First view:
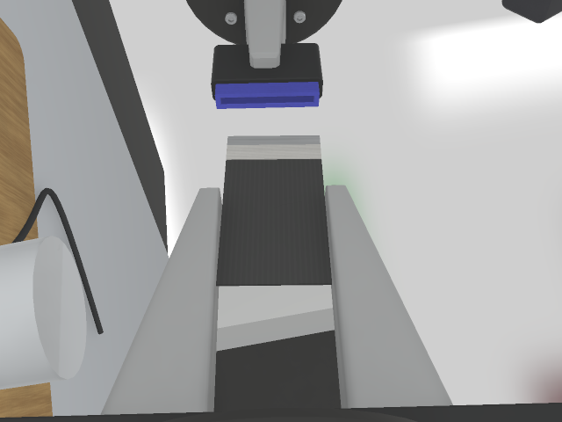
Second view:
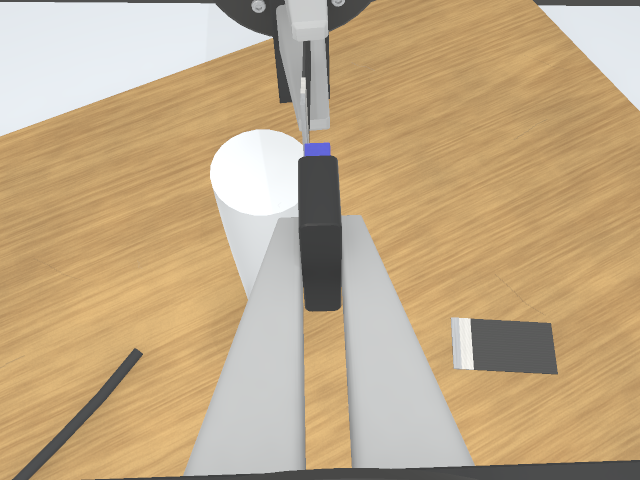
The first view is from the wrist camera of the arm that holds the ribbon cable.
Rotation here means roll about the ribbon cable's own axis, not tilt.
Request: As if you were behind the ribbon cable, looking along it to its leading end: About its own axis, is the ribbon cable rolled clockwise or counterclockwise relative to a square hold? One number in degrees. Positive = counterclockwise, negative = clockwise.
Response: 0
